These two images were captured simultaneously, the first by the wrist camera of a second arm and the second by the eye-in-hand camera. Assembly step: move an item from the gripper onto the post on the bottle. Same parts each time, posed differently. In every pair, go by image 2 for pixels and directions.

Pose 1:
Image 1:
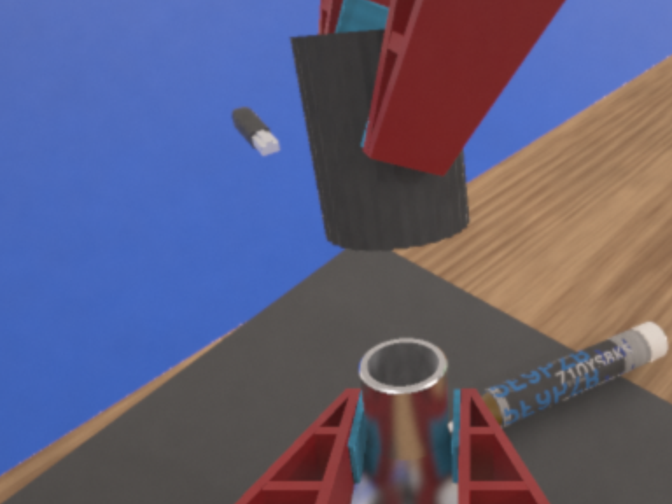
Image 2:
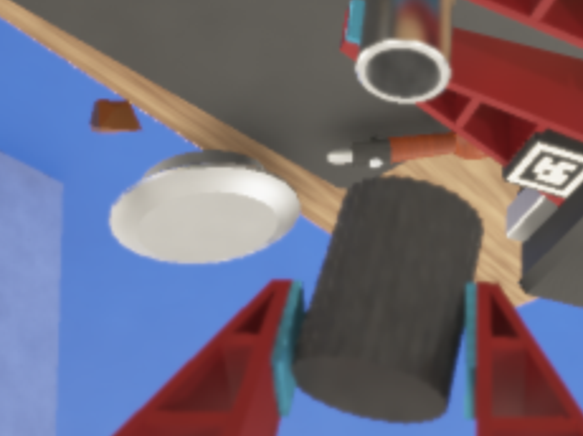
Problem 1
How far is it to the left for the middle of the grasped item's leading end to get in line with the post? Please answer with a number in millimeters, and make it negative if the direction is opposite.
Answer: 3.7
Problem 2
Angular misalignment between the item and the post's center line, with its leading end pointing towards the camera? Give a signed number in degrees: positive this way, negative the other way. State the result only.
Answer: 2
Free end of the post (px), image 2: (403, 73)
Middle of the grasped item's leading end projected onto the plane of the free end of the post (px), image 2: (423, 74)
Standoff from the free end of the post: 30.8 mm

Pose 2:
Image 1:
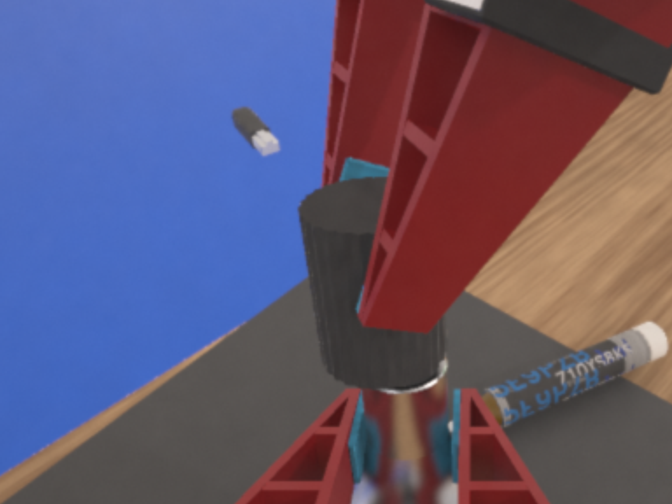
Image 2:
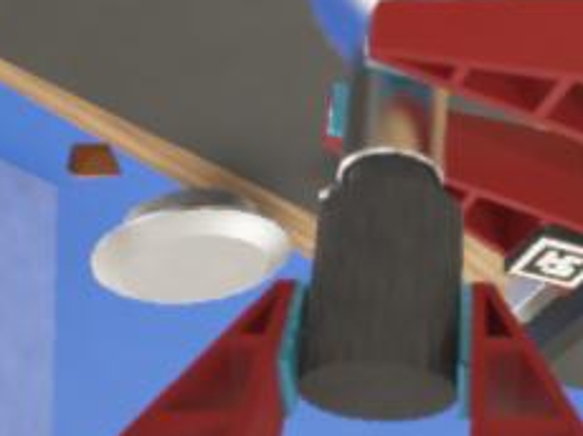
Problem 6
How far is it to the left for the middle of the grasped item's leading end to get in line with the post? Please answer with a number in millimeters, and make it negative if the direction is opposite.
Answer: 0.6
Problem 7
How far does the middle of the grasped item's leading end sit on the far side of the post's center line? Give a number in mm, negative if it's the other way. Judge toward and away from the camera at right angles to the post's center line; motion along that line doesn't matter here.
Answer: 3.4
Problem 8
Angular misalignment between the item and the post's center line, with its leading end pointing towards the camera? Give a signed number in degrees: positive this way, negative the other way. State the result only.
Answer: 0
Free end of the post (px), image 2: (391, 181)
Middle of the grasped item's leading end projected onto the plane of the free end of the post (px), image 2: (393, 192)
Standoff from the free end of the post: 4.5 mm

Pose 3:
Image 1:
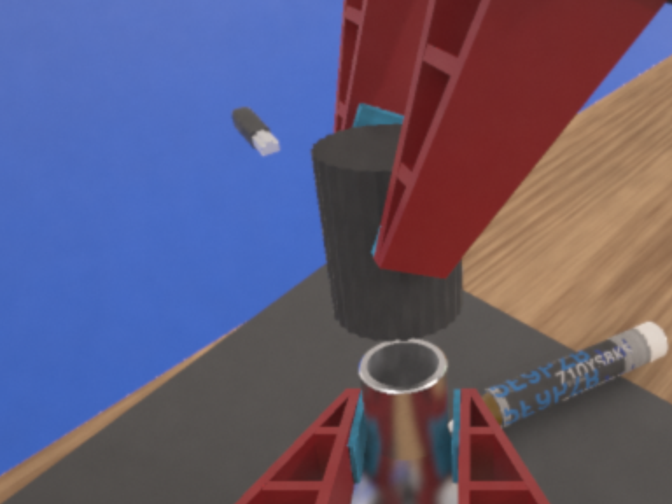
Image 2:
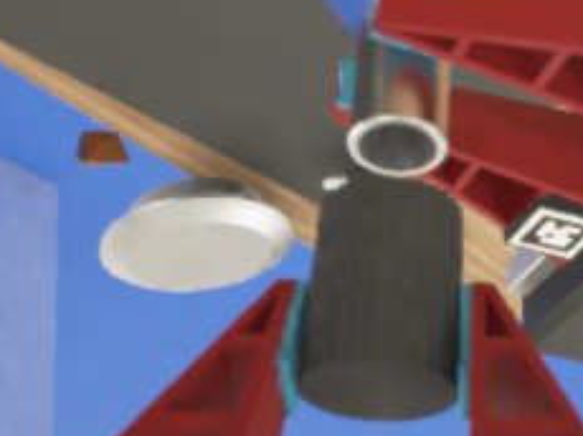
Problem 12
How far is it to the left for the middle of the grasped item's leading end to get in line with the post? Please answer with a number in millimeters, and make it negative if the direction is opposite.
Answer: 0.0
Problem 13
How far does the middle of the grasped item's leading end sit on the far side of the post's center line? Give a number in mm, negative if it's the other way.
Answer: 0.0
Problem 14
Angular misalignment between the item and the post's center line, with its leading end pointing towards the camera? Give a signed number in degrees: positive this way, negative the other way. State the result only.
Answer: 0
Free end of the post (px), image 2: (397, 148)
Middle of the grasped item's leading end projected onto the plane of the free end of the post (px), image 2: (397, 148)
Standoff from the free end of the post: 13.6 mm

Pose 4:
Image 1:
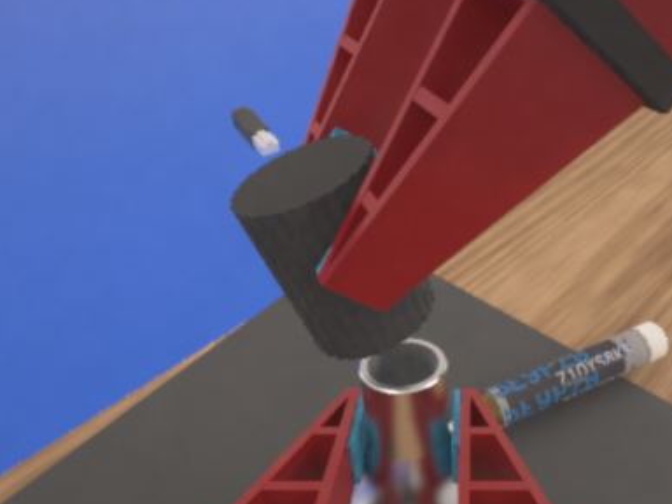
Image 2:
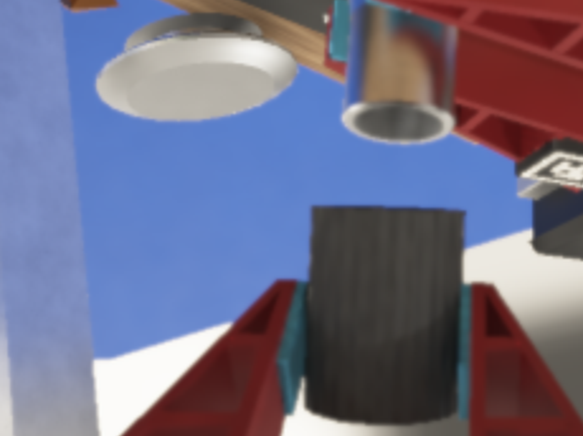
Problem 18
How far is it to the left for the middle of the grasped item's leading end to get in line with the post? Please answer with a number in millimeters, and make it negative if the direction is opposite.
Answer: -0.7
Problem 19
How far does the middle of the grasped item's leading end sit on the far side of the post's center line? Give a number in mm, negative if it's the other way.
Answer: 4.4
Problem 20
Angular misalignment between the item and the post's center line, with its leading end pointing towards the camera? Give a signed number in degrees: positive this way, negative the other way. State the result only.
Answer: 18
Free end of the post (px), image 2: (398, 124)
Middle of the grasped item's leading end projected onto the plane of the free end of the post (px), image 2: (393, 134)
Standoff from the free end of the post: 12.0 mm
